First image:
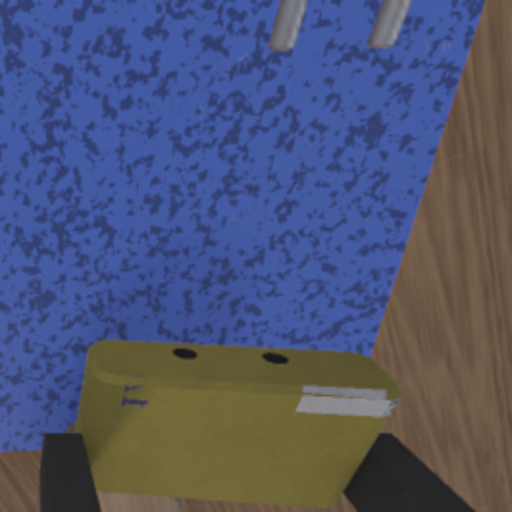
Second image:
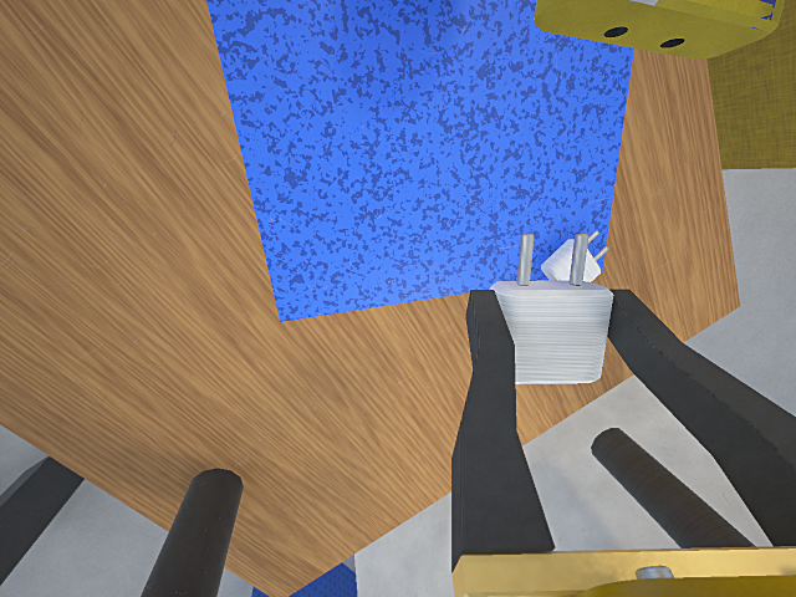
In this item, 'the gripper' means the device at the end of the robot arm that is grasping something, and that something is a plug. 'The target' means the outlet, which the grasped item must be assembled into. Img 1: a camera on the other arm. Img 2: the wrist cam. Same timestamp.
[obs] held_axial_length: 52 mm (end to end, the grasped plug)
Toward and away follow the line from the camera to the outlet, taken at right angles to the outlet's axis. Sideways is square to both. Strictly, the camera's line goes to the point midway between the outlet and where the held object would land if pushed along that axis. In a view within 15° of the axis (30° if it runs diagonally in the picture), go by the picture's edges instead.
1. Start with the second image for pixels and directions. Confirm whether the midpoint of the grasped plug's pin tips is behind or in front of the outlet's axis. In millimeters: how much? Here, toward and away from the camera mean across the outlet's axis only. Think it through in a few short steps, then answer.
The second image: tip at (554, 233), outlet at (644, 38)
The first image: tip at (329, 49), outlet at (229, 355)
Let g be the gap along the axis, d the offset away from the second image's camera, and s the offset to the right in the second image
s ≈ -15.7 mm
In the second image it looks 51.3 mm out along the axis: 0.93 g + 0.36 d + 0.02 s = 51.3
In the first image it looks -1.4 mm across the axis (right is positive): -0.91 d - 0.41 s = -1.4
Solving: g = 52.2 mm, d = 8.6 mm
So: 8.6 mm behind

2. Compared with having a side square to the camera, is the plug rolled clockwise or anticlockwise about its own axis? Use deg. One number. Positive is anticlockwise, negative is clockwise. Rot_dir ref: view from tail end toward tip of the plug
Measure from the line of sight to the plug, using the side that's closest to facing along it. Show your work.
Across its tip, its midline runs from (521, 233) to (587, 233)
Square to the camera, that would run from (519, 233) to (593, 234)
So it's rolled about 26° clockwise
So: -26

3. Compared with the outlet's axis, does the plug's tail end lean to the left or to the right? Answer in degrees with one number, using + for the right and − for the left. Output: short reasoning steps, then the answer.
Tip at (554, 233)
50 mm back along its center line: (540, 367)
If it were straight, that would be at (536, 366)
The difference has a component of 3.8 px to the right
At about 2.87 px/mm, that's 3.8 / 2.87 = 1.3 mm
Its tail end leans asin(1.3 / 50) = 1° that way, so its tip points to the left
So: 1

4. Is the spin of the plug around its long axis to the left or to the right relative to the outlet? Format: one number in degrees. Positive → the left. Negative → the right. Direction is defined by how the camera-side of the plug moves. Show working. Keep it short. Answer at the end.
Across its tip, its midline runs from (521, 233) to (587, 233)
Matched to the outlet, that would run from (525, 234) to (582, 233)
So it's rolled about 13° to the left
So: 13

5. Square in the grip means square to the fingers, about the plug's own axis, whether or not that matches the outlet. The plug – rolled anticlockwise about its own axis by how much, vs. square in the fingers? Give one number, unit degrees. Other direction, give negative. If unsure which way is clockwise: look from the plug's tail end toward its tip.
0
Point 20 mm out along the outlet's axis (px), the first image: (263, 261)
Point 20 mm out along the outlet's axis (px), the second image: (630, 121)
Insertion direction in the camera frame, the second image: [0.02, -0.97, -0.25]
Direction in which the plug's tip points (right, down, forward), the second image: [0.00, -0.97, -0.24]
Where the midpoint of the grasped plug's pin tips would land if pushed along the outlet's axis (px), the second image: (578, 61)
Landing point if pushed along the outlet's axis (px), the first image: (234, 324)
